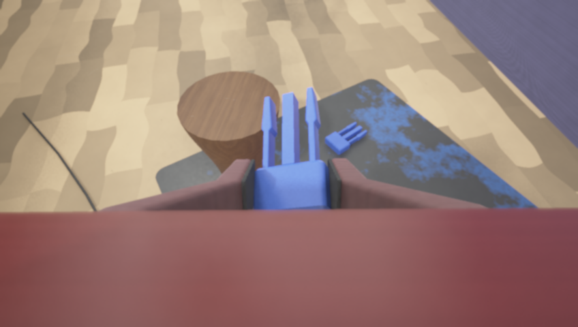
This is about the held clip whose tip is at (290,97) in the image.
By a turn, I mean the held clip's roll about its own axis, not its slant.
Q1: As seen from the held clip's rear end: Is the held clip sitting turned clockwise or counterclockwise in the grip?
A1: Counterclockwise

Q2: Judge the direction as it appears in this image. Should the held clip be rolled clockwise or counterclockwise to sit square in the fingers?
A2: Clockwise

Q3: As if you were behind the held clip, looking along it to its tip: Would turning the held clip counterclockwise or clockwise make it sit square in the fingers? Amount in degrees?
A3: Clockwise, 19°

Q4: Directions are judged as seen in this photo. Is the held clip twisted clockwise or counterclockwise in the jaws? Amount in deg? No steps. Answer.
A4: Counterclockwise, 19°
